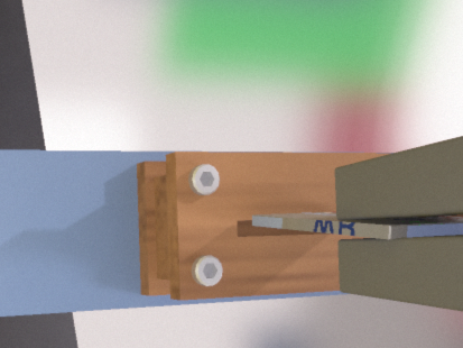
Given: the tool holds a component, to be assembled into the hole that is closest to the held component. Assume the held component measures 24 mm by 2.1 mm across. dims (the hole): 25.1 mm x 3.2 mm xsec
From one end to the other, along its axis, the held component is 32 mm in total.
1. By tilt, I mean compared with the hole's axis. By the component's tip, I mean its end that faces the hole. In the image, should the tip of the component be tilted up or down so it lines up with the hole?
down
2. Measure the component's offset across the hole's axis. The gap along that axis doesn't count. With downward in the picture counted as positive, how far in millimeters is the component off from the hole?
-2 mm
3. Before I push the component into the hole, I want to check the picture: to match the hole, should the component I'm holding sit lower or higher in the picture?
lower
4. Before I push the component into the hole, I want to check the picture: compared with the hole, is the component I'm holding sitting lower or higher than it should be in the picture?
higher
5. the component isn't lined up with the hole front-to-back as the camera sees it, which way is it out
back, away from the camera
